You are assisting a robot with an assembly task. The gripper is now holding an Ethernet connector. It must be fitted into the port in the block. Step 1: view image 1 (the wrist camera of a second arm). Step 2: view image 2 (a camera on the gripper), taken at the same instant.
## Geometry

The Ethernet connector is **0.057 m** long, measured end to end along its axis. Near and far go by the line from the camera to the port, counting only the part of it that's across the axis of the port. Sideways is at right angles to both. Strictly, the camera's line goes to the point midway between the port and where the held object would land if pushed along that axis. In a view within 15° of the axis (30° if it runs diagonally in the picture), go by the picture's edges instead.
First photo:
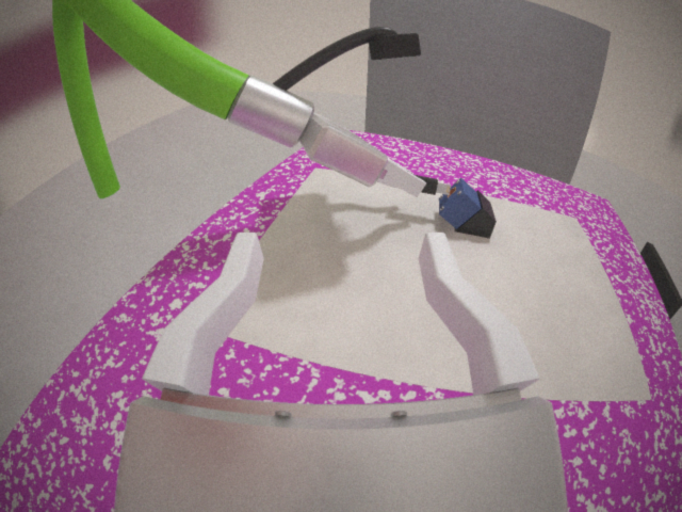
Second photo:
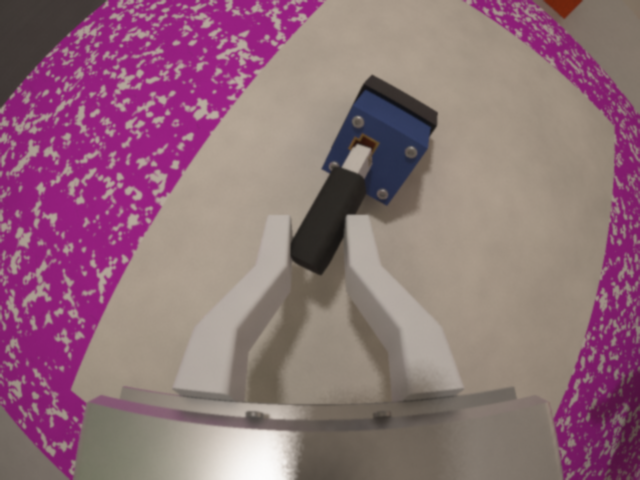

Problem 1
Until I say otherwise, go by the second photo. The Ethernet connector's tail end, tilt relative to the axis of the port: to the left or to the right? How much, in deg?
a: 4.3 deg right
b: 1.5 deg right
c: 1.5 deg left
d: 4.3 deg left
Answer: c
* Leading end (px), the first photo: x=449, y=189
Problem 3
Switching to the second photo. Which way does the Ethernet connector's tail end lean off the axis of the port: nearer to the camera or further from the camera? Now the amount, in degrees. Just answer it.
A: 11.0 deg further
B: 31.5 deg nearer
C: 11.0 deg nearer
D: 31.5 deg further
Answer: D
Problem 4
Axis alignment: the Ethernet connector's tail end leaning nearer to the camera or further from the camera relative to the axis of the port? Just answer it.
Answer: Further
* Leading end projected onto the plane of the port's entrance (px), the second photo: x=367, y=149
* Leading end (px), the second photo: x=365, y=153
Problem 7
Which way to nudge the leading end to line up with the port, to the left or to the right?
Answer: Left
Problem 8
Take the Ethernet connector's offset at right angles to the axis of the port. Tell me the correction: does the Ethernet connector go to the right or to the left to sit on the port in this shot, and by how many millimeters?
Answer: To the left, 1 millimeter
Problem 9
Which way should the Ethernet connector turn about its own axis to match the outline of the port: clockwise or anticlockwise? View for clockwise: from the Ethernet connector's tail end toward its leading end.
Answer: Clockwise
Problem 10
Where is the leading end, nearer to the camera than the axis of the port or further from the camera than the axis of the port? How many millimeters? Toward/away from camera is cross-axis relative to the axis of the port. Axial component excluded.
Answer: 1 mm nearer
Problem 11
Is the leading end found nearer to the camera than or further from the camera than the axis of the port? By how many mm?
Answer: 1 mm nearer
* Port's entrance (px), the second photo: x=364, y=149
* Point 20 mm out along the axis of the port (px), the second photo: x=353, y=169
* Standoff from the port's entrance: 4 mm
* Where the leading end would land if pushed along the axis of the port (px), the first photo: x=452, y=192
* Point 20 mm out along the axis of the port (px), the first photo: x=438, y=180
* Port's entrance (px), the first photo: x=451, y=192
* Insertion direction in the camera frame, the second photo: [0.33, -0.64, 0.70]
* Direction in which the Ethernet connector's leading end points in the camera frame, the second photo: [0.47, -0.86, 0.22]
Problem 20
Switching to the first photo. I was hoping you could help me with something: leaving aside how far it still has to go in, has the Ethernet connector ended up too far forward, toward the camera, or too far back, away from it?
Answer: forward
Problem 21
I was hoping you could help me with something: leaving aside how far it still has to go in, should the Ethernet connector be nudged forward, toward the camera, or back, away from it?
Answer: back
